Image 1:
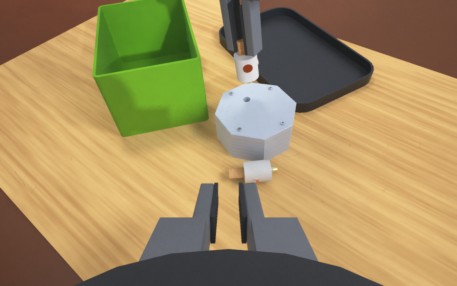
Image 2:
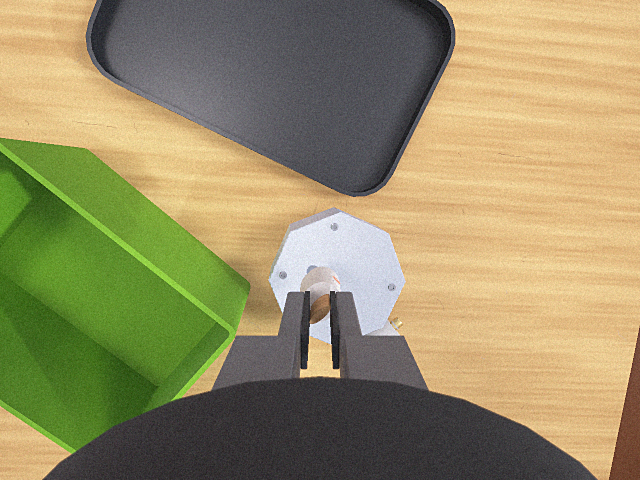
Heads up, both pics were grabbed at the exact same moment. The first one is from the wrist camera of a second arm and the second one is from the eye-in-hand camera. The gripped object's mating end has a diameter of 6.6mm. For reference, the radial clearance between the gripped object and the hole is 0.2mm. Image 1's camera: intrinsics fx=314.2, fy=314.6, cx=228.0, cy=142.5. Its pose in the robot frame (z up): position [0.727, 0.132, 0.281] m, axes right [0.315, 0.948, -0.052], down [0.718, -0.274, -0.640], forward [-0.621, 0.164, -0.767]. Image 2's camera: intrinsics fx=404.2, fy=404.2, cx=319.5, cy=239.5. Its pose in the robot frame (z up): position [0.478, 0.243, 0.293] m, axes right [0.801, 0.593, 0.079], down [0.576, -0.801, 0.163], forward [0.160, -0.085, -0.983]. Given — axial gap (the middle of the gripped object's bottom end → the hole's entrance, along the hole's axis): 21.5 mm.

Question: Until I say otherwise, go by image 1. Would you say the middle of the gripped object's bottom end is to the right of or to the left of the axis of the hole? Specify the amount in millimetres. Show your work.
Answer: Tip at [248, 81], hole at [246, 99]
Gap along the axis ≈ 21.5 mm
Pushed straight in, it lands at [248, 99]
Its miss has a component of 2.1 px right
Scale that way ≈ 1.07 px/mm
Offset = 2.1 / 1.07 = 2.0 mm
Answer: right, 2.0 mm

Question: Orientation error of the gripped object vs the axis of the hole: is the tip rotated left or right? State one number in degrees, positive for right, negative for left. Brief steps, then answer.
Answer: Tip at [248, 81]
20 mm back along its center line: [246, 62]
If it were straight, that would be at [248, 62]
The difference has a component of 2.3 px left
At about 1.2 px/mm, that's 2.3 / 1.2 = 1.9 mm
Its rear end leans asin(1.9 / 20) = 5° that way, so its tip points right
Answer: +5

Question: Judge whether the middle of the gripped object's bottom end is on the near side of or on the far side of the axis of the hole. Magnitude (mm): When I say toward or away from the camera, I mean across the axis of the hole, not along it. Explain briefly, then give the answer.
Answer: Image 1: tip at [248, 81], hole at [246, 99]
Image 2: tip at [319, 280], hole at [313, 271]
Let g be the gap along the axis, d the offset away from image 1's camera, and s the offset to the right in image 1
s ≈ 2.0 mm
In image 1 it looks 15.5 mm out along the axis: 0.74 g + 0.67 d = 15.5
In image 2 it looks 5.1 mm out along the axis: 0.25 g - 0.91 d - 0.32 s = 5.1
Solving: g = 21.3 mm, d = -0.4 mm
Answer: near side, 0.4 mm
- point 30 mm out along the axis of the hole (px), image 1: [246, 73]
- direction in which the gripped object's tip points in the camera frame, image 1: [0.15, 0.63, 0.76]
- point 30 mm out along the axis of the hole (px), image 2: [317, 286]
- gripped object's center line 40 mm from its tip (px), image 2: [320, 313]
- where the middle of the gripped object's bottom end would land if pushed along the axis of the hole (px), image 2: [316, 270]

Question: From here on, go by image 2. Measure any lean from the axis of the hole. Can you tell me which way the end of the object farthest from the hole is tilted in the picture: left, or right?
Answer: Left

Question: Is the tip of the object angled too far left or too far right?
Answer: Too far right

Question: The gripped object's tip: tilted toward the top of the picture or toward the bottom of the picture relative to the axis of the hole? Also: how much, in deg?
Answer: up, 4°
